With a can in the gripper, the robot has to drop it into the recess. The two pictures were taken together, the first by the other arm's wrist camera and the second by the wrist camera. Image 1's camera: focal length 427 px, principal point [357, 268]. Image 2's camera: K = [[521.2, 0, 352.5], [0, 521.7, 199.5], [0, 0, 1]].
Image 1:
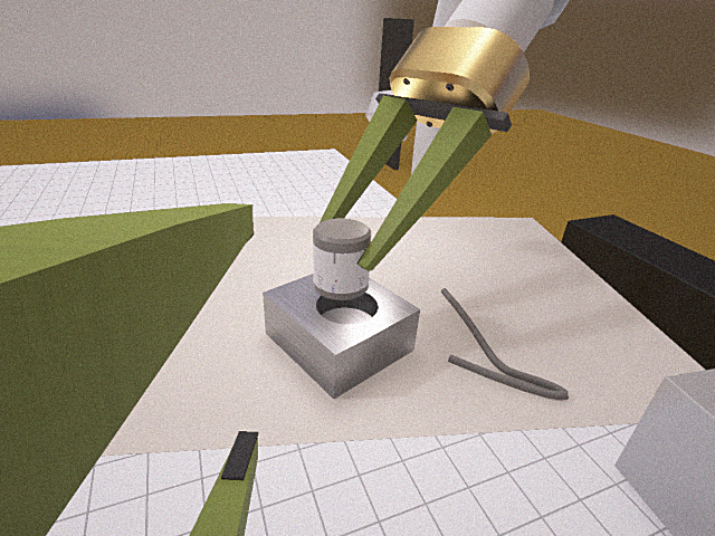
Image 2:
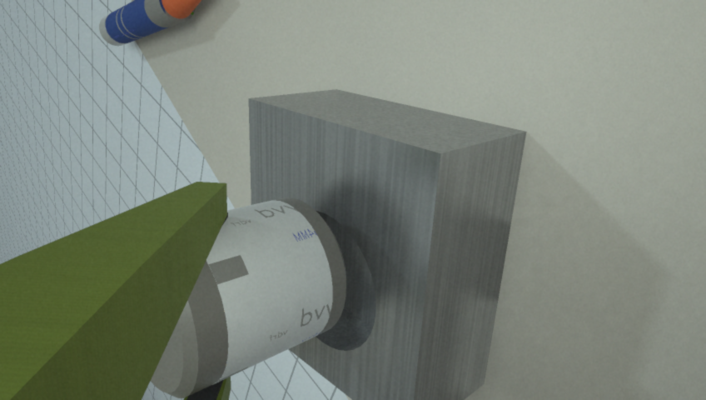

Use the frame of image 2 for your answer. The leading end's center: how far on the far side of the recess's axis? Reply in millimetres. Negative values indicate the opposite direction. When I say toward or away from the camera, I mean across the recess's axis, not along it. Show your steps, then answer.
Image 2: leading end at [304, 263], recess at [323, 281]
Image 1: leading end at [341, 287], recess at [347, 305]
Let g be the gap along the axis, d the offset away from image 2's camera, and s the offset downward in image 2
s ≈ -6.2 mm
In image 2 it looks 3.0 mm out along the axis: 0.82 g + 0.57 d + 0.01 s = 3.0
In image 1 it looks 11.4 mm out along the axis: 0.82 g - 0.56 d - 0.12 s = 11.4
Solving: g = 8.4 mm, d = -6.7 mm
Final answer: -6.7

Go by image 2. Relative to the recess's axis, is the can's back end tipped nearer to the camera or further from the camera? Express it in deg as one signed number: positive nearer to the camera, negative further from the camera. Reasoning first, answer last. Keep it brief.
Leading end at [304, 263]
30 mm back along its center line: [198, 299]
If it were straight, that would be at [198, 303]
The difference has a component of 1.4 px nearer to the camera
At about 1.8 px/mm, that's 1.4 / 1.8 = 0.8 mm
Its back end leans asin(0.8 / 30) = 2° that way, so its leading end points further from the camera
Final answer: 2
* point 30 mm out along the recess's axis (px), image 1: [349, 265]
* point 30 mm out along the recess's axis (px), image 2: [229, 320]
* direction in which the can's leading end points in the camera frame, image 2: [0.72, -0.18, 0.67]
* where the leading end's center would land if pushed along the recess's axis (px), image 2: [328, 254]
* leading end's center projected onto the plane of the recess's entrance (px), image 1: [340, 297]

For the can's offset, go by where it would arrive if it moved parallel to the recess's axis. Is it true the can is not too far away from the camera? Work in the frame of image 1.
No
